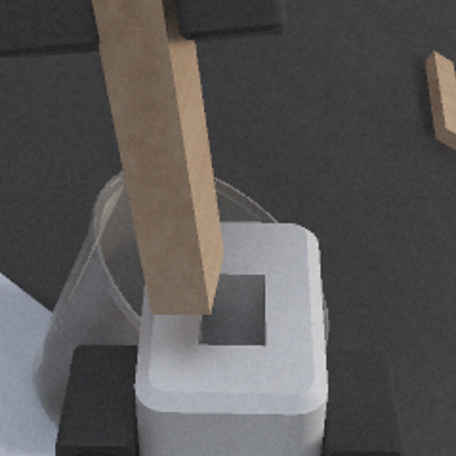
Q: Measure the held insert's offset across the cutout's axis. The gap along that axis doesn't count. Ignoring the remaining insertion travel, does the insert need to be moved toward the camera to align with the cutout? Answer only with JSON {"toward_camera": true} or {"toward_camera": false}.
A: {"toward_camera": false}

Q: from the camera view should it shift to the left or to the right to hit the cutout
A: to the right

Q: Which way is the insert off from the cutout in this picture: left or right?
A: left

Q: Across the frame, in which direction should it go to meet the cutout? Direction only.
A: right

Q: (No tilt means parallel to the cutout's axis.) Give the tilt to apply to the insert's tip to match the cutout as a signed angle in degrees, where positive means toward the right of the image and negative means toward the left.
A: -7°

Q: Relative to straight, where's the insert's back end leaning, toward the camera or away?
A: It's leaning away from the camera.

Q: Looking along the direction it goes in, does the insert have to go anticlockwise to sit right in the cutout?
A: Yes
